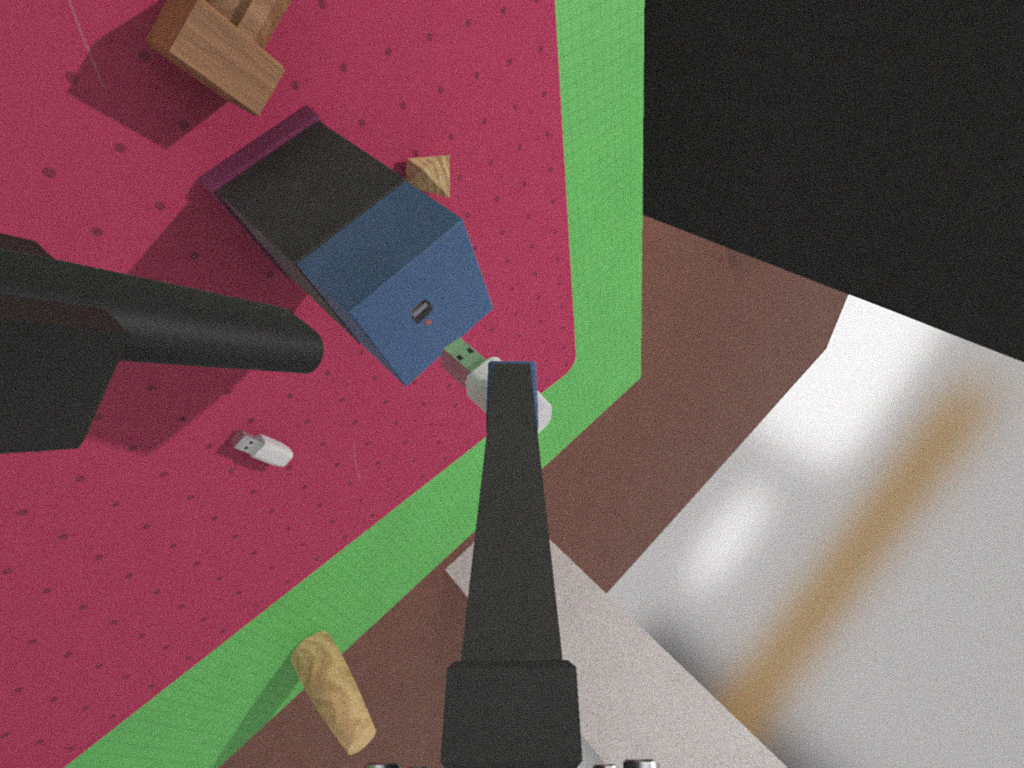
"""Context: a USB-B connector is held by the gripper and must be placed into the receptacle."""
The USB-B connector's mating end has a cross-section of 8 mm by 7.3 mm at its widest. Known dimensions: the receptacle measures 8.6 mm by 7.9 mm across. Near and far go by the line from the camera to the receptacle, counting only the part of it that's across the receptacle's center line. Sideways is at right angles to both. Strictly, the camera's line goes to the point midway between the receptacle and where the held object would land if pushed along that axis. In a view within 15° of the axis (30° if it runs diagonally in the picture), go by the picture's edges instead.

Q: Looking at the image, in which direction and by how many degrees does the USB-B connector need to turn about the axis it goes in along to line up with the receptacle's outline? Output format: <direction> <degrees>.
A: counterclockwise 13
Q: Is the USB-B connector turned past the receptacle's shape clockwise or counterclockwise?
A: clockwise
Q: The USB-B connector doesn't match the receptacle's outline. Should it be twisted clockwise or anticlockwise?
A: anticlockwise
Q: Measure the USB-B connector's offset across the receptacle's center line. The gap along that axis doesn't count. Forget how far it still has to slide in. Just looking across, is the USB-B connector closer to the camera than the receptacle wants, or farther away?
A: closer
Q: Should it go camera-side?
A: No.
